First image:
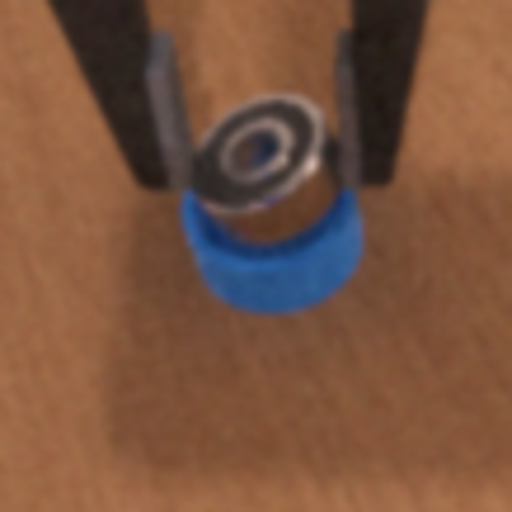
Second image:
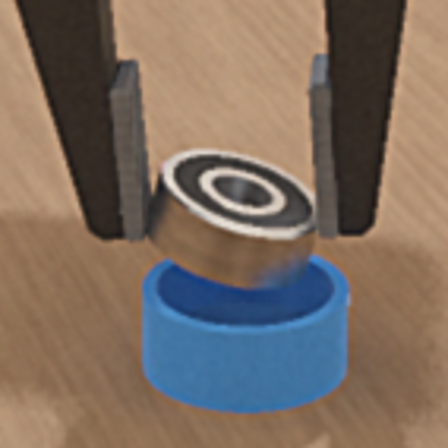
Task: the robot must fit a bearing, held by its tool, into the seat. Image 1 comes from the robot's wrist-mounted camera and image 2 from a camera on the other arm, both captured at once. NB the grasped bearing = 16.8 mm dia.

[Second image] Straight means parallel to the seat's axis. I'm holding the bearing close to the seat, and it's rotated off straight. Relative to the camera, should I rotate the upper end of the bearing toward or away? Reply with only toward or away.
away
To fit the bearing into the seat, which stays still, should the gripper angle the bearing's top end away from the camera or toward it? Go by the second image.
Angle the top end 3 degrees away from the camera.
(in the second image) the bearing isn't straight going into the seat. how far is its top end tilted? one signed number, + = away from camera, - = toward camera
-3°
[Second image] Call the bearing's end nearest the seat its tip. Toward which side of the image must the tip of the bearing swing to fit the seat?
Right
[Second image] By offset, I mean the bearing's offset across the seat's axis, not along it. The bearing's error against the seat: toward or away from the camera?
Away
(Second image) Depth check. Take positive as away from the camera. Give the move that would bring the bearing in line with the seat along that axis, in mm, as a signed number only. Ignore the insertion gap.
-1.4
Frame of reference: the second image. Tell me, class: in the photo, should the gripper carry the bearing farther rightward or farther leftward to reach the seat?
It should carry it farther rightward.
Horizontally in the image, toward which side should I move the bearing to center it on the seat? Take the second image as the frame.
The right.
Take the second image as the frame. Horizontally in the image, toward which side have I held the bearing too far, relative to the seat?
The left.
